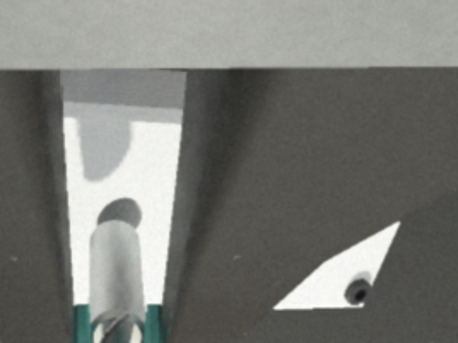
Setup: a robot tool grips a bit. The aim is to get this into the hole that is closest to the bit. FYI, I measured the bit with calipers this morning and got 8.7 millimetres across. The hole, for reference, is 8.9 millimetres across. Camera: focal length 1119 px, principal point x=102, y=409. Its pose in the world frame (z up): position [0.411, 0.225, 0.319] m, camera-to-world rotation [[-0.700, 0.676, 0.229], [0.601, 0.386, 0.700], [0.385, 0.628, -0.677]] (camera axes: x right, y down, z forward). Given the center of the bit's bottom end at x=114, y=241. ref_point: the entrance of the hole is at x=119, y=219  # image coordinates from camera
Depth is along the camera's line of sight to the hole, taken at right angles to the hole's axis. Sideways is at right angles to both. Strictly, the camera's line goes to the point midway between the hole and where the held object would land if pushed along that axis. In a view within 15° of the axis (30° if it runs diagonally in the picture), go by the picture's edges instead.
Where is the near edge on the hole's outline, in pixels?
x=107, y=203

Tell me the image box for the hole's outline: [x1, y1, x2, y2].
[96, 197, 142, 241]

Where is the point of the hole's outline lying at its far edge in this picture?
x=130, y=234

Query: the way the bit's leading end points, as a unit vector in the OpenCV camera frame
[0.00, -0.57, 0.82]

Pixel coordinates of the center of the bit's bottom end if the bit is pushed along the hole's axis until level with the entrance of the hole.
x=97, y=218

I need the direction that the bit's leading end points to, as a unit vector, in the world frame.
[-0.20, 0.35, -0.92]

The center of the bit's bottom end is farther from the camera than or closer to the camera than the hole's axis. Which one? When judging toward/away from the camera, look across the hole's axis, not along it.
Closer

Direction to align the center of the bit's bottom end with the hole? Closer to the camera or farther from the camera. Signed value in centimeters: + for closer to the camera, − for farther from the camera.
-0.3

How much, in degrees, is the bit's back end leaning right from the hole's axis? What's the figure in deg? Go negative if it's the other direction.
-15

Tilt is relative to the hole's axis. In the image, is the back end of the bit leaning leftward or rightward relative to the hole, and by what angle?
Leftward, 15°

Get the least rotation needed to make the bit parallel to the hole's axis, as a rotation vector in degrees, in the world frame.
[-21, -12, 0]

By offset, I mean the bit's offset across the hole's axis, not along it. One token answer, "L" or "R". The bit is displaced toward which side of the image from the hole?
L

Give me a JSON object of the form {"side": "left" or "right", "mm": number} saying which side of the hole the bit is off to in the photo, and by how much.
{"side": "left", "mm": 3}

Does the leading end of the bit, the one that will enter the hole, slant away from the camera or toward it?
away

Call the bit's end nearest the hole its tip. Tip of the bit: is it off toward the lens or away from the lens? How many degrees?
Away from the lens, 19°

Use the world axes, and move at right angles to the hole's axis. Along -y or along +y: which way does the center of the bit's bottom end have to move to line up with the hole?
+y
